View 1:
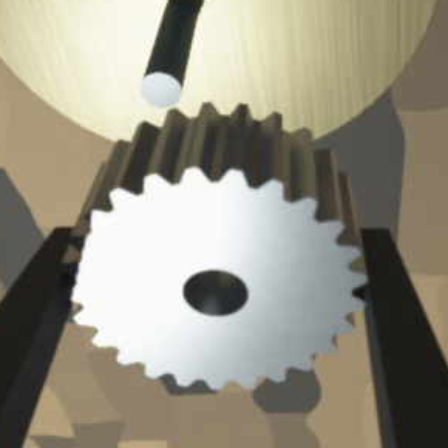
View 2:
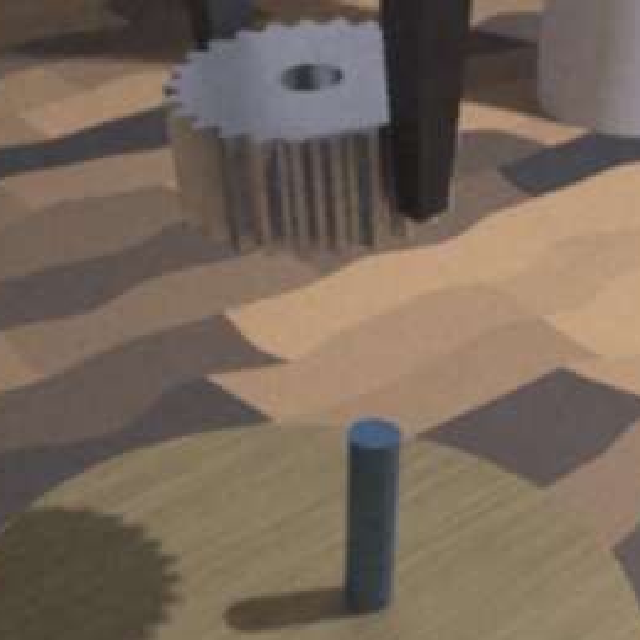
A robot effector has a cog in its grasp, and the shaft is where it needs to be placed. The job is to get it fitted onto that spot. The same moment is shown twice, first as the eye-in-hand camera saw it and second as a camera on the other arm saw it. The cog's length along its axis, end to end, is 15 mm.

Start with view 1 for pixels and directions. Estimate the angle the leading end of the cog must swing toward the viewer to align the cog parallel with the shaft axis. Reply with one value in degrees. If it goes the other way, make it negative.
6
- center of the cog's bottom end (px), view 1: (224, 215)
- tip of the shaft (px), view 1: (160, 91)
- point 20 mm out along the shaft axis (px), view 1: (142, 162)
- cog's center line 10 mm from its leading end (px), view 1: (218, 264)
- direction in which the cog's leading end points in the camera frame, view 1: [0.01, -0.53, 0.85]
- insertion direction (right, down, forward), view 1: [0.00, -0.62, 0.78]
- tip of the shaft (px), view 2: (374, 433)
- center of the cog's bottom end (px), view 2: (319, 187)
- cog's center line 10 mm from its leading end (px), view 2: (313, 116)
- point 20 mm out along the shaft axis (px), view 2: (380, 305)
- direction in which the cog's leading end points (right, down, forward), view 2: [0.05, 0.74, 0.68]
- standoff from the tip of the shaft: 32 mm
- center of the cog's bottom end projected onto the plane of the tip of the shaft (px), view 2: (317, 391)
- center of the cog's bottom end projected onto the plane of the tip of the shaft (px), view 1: (236, 92)
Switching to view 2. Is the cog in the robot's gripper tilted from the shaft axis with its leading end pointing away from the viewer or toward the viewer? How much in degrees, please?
4 degrees away
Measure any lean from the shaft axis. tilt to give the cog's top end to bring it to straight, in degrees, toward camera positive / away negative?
-4°
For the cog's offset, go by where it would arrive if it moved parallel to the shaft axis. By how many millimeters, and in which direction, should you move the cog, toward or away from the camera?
11 mm toward the camera
